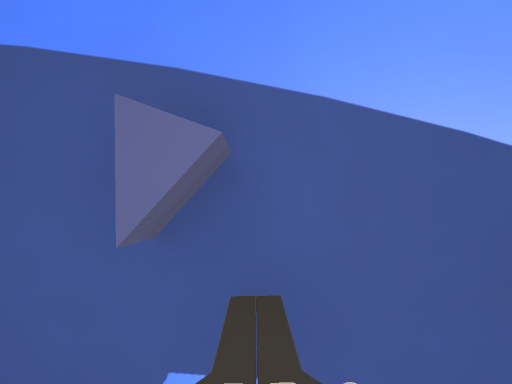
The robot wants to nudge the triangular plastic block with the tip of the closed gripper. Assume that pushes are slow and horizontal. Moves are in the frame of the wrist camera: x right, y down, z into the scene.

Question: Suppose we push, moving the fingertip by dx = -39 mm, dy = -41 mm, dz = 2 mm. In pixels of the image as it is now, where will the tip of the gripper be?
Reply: [152, 206]

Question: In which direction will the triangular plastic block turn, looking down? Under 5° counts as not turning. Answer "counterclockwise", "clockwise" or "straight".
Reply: clockwise

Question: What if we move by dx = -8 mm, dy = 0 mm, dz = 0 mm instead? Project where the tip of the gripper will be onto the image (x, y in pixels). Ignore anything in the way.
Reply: [234, 318]

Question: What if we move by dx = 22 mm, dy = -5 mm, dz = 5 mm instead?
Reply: [312, 301]

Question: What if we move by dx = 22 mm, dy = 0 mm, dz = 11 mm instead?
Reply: [310, 308]
